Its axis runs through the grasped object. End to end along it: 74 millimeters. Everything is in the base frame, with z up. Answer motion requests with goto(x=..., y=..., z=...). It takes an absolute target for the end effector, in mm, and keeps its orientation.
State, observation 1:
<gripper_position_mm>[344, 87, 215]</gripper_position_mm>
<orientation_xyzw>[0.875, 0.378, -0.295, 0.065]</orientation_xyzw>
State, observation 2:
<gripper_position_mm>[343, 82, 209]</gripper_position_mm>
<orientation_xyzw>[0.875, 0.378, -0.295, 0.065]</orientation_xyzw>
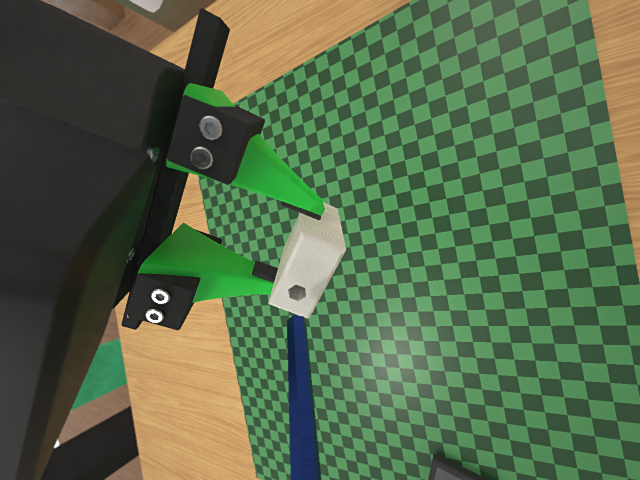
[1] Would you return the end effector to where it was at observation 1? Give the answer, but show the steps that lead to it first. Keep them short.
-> Now at [343, 82, 209]
Move by [1, 5, 6]
x: 343 + 1 = 344
y: 82 + 5 = 87
z: 209 + 6 = 215
Answer: goto(x=344, y=87, z=215)
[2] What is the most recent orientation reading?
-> [0.875, 0.378, -0.295, 0.065]
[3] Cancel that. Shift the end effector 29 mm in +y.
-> goto(x=343, y=111, z=209)
